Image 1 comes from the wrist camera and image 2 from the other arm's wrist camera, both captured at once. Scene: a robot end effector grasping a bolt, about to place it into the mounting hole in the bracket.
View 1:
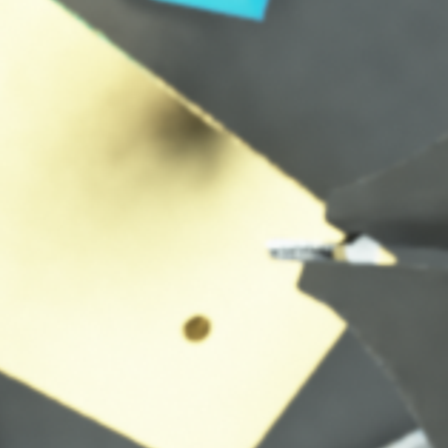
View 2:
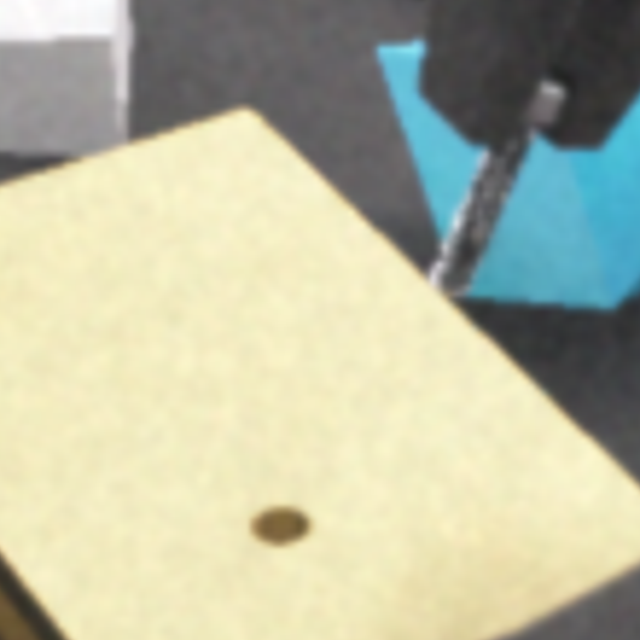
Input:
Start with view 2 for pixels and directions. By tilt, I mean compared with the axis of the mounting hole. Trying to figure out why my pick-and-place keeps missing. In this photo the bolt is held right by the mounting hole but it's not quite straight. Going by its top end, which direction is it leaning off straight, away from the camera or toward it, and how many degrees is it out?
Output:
Away from the camera, 6.2°
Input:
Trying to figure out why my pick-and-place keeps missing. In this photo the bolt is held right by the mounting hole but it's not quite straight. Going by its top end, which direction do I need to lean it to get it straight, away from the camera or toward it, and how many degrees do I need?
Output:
Toward the camera, 6.2°
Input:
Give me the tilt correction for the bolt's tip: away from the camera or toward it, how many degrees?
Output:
Away from the camera, 6.2°
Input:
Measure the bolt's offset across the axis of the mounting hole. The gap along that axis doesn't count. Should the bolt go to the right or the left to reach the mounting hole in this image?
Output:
The left
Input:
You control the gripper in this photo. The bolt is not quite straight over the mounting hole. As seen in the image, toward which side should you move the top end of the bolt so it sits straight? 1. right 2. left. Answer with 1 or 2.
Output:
2
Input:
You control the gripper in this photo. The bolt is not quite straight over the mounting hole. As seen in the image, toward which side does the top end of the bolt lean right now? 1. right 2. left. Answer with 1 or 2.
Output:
1
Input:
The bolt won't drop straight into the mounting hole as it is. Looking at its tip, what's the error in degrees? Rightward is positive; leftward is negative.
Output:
-22.4°
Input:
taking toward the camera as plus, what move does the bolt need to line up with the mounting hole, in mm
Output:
+11 mm
